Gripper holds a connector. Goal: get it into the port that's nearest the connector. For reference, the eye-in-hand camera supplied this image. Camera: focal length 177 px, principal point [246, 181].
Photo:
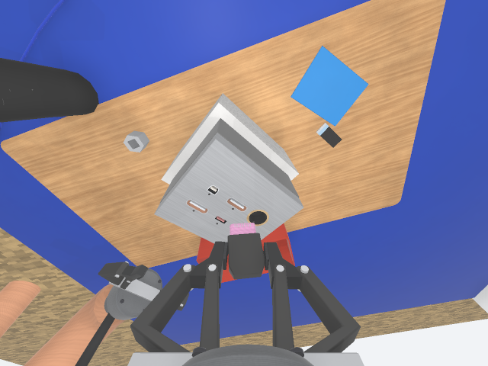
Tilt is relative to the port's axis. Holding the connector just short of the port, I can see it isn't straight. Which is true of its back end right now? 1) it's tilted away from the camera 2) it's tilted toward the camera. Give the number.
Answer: 1

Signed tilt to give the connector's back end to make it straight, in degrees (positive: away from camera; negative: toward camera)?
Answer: -9°

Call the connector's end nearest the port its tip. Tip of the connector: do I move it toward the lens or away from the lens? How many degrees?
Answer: Away from the lens, 9°

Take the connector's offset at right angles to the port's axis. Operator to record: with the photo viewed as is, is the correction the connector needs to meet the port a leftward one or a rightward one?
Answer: Leftward

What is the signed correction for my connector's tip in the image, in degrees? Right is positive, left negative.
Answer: 3°

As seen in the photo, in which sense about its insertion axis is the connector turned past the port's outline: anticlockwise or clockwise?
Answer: anticlockwise

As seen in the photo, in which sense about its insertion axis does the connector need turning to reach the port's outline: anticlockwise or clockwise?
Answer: clockwise
